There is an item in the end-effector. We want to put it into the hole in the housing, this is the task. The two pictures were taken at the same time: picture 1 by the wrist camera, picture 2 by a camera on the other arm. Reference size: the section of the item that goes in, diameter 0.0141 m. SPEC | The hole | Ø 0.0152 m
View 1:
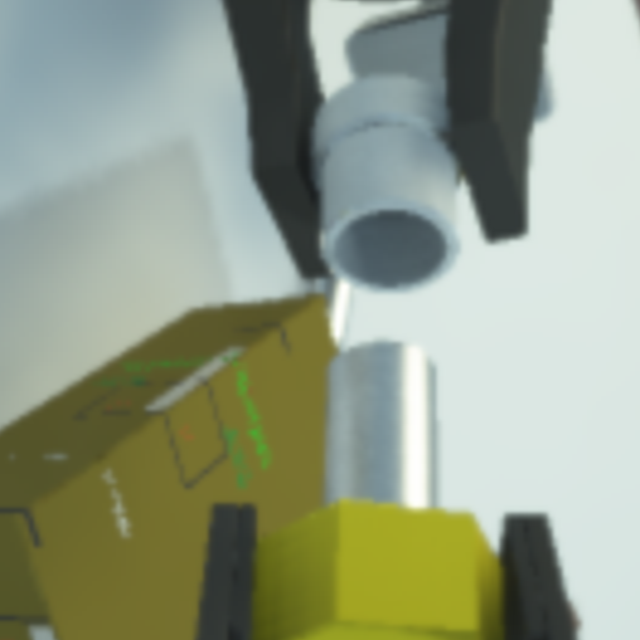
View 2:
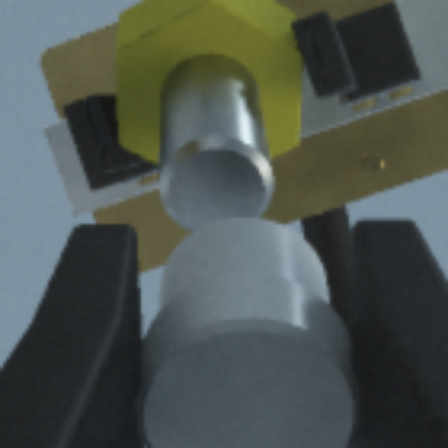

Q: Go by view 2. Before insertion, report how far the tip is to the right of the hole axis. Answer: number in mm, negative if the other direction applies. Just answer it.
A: -2.7

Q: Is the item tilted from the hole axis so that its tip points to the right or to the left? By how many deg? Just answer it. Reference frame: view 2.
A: Right, 2°

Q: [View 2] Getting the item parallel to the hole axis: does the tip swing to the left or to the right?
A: Left

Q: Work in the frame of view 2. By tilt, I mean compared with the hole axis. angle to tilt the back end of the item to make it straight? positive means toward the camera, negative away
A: -4°

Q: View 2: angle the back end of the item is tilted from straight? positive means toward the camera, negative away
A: +4°

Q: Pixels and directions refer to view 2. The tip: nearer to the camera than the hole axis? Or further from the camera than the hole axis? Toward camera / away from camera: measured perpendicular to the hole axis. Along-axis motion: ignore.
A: Nearer

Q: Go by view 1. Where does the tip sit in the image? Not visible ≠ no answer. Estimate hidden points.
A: [381, 366]

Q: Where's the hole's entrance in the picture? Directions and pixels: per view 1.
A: [390, 250]

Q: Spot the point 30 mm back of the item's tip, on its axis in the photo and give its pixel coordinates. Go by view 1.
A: [380, 581]

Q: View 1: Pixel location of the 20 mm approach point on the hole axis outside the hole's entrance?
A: [393, 370]

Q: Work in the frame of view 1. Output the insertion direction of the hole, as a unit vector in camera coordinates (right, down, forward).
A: [0.04, -0.69, 0.72]

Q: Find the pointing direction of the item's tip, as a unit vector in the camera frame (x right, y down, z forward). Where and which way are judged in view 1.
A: [0.05, -0.74, 0.67]

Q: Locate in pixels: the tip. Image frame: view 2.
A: [216, 191]

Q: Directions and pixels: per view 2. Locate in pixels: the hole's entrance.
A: [243, 289]

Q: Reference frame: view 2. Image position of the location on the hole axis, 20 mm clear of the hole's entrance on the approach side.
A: [239, 208]

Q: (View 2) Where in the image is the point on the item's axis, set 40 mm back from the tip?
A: [206, 60]

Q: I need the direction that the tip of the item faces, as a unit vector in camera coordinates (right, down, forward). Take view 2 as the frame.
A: [0.04, 0.57, -0.82]

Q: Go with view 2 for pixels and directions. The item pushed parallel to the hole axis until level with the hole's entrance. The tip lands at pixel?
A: [217, 252]

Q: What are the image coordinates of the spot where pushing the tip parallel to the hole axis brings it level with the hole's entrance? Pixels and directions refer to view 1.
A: [380, 277]

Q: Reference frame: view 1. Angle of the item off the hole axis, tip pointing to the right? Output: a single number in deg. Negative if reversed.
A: 1
